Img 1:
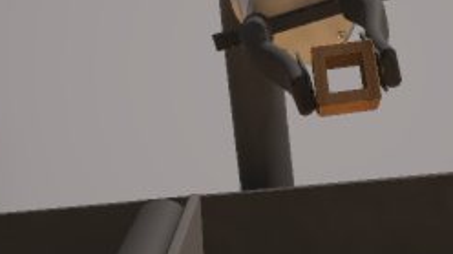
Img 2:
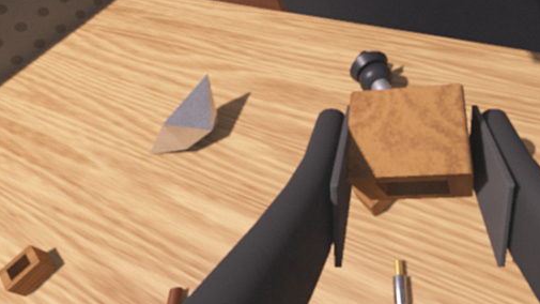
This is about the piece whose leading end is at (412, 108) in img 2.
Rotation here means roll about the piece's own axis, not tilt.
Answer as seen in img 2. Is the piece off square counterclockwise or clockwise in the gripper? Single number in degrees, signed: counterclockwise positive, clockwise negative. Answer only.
+10.6

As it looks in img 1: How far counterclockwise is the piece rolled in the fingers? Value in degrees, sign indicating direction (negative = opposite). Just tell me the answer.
-10.6
